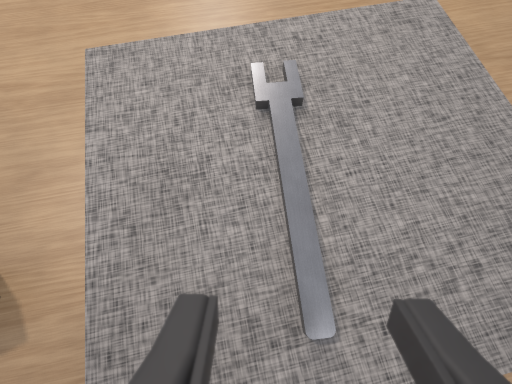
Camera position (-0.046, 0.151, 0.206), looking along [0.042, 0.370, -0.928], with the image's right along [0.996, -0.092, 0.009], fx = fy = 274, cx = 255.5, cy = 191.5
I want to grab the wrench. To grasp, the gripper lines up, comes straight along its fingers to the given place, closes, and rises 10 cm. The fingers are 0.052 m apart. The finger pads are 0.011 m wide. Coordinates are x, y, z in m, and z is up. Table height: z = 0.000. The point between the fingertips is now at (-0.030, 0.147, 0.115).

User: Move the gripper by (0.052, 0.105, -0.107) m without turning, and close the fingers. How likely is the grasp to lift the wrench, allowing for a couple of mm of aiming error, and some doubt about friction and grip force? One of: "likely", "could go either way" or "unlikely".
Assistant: unlikely

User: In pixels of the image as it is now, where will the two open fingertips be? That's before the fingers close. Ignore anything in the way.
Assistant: (292, 159) and (355, 161)

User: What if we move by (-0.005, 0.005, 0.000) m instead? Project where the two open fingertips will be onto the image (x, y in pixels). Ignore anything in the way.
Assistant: (203, 293) and (370, 297)
